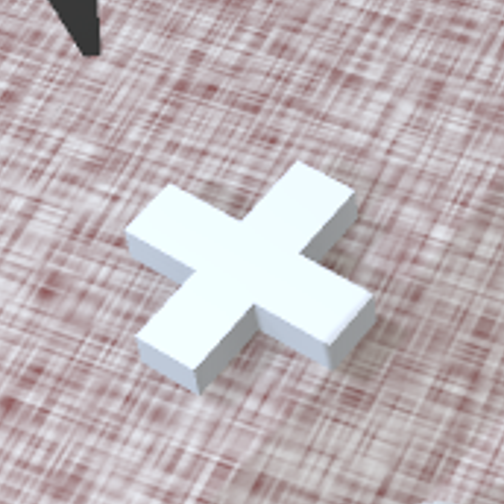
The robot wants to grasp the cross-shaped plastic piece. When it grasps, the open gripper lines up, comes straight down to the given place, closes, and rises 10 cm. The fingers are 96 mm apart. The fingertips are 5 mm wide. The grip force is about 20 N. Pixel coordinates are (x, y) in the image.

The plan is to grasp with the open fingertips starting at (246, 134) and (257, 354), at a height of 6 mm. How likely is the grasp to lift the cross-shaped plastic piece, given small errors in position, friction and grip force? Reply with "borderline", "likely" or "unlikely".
likely
